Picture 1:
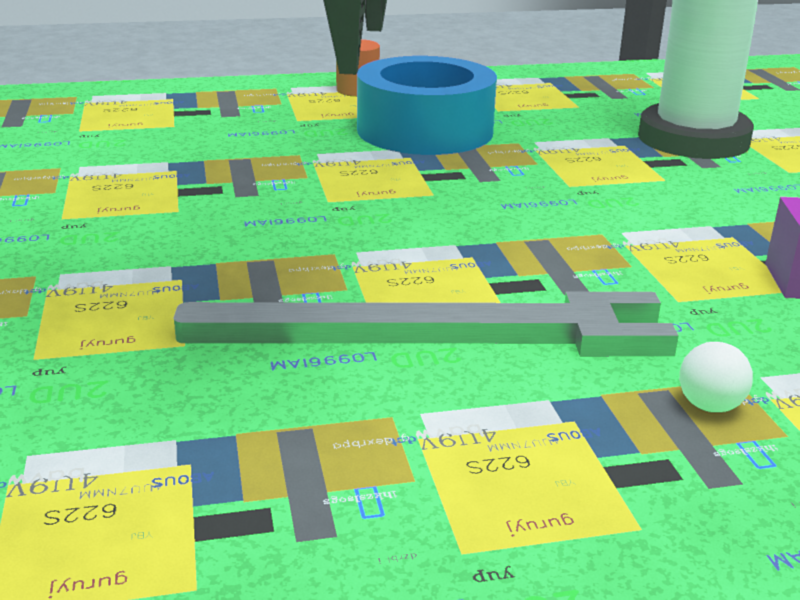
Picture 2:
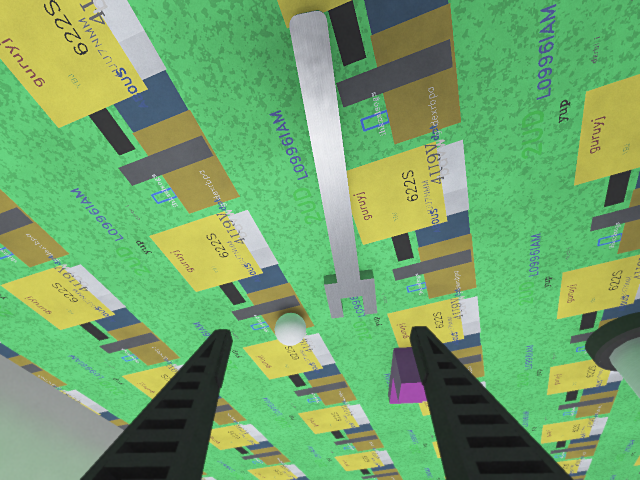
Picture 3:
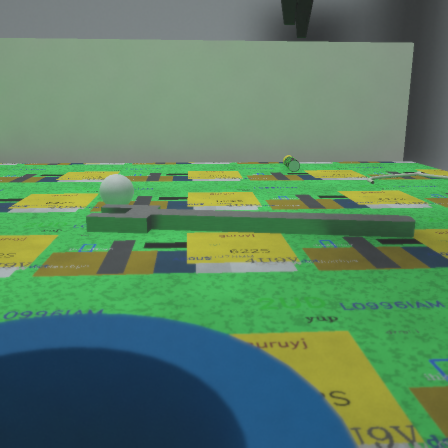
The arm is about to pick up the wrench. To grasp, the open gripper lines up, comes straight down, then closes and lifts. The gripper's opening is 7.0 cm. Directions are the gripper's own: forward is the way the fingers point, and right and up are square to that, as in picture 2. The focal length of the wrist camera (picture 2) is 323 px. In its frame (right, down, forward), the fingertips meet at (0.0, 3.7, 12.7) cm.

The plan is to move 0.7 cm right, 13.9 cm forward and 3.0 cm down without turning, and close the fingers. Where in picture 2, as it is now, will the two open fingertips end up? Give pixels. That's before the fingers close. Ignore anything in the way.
(284, 212) and (372, 210)

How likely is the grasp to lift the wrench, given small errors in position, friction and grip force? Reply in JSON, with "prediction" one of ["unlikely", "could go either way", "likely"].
{"prediction": "unlikely"}
